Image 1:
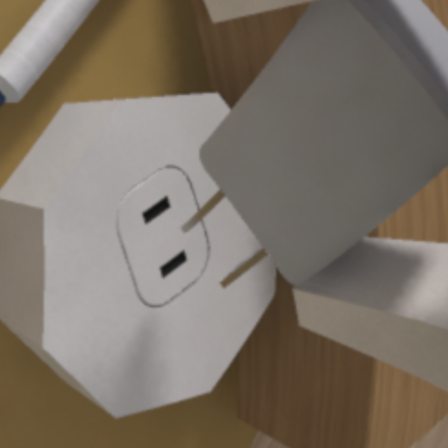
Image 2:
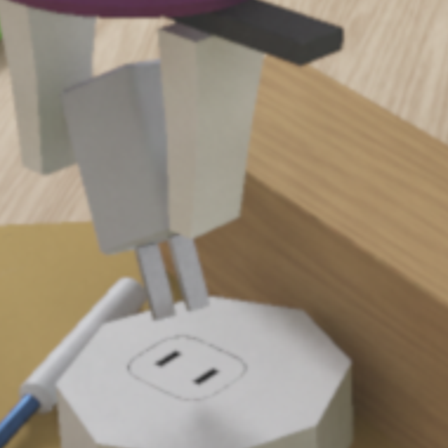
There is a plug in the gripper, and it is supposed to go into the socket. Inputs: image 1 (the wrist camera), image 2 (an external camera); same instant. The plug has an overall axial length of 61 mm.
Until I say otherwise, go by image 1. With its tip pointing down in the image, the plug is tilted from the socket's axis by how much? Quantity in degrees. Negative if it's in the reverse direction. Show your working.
Tip at (210, 251)
50 mm back along its center line: (379, 82)
If it were straight, that would be at (421, 305)
The difference has a component of 210.0 px up in the image
At about 7.69 px/mm, that's 210.0 / 7.69 = 27.3 mm
Its rear end leans asin(27.3 / 50) = 33° that way, so its tip points down in the image
Final answer: 33

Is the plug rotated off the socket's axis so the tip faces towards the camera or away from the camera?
Away

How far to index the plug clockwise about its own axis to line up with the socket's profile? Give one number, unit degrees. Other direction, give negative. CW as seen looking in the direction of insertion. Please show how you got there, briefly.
Across its tip, its midline runs from (188, 221) to (231, 281)
Matched to the socket, that would run from (188, 221) to (231, 281)
So it's rolled about 0°
Final answer: 0
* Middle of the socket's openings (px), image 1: (165, 237)
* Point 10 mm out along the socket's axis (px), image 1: (194, 244)
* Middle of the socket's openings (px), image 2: (187, 367)
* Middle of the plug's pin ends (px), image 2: (181, 314)
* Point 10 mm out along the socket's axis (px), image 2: (185, 333)
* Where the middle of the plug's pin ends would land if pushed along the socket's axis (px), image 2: (184, 368)
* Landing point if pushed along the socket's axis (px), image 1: (162, 239)
